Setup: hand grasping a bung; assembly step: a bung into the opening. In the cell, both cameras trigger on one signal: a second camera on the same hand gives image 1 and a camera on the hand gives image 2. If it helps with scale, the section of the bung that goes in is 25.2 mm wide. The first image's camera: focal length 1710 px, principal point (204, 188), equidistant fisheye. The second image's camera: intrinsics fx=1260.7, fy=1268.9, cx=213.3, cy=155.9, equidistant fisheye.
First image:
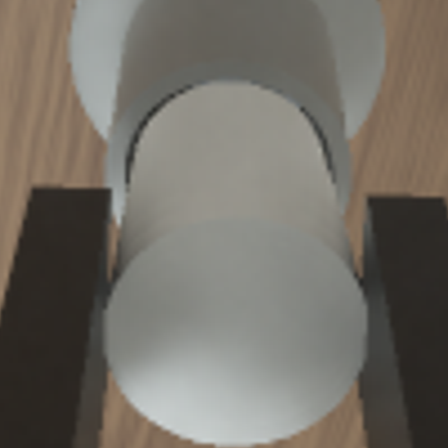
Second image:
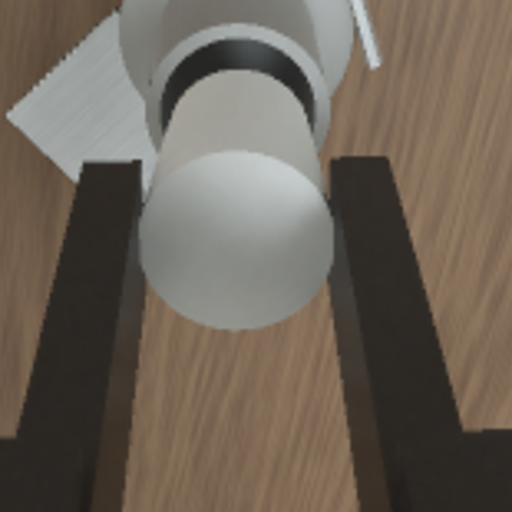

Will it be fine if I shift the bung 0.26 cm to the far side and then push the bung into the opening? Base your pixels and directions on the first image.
Yes. It's already straight, so go ahead.
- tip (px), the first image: (228, 169)
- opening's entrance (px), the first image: (228, 176)
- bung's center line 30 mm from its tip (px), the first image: (234, 290)
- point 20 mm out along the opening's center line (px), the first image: (229, 250)
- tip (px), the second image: (238, 136)
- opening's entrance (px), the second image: (237, 112)
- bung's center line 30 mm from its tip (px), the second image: (236, 214)
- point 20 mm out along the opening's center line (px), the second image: (238, 160)
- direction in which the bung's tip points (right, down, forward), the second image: [0.03, -0.38, 0.93]
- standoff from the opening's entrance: 0.39 cm
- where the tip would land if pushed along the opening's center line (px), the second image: (238, 127)
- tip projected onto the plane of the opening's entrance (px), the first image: (228, 156)
